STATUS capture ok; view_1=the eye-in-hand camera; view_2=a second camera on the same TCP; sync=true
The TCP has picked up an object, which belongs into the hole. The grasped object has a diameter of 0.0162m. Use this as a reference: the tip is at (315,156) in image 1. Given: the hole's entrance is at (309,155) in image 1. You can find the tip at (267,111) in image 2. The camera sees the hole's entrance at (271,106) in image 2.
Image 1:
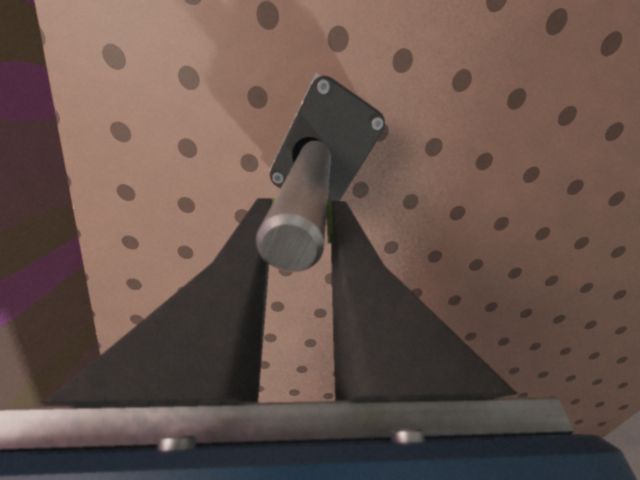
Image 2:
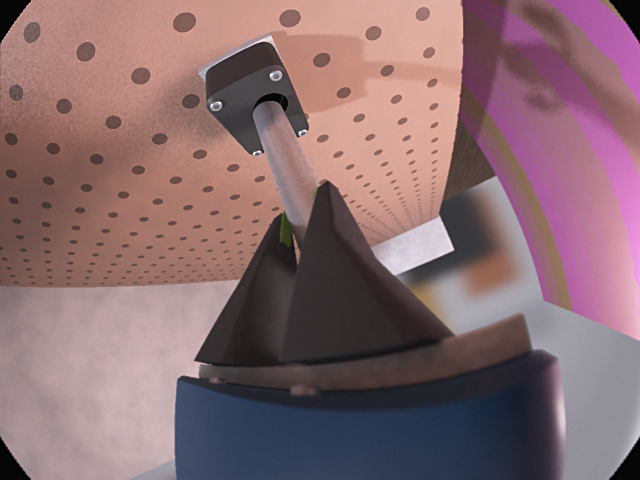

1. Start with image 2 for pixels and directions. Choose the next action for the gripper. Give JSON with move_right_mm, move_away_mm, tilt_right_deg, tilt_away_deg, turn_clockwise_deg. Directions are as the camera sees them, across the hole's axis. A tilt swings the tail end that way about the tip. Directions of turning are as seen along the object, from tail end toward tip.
{"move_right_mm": 2.8, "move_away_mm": -1.9, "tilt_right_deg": -2, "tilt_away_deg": 7, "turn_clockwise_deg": 0}
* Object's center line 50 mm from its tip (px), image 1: (306,187)
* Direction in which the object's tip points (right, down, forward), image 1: [0.05, -0.52, 0.85]
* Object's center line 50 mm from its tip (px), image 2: (294,178)
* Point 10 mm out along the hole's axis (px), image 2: (275,118)
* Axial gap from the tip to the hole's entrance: 0.09 cm
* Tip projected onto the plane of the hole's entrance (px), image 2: (266,110)
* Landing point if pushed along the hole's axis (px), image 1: (315,156)
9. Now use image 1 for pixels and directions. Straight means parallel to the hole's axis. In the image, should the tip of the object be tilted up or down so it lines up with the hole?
down
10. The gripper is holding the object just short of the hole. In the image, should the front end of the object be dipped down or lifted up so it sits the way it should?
down
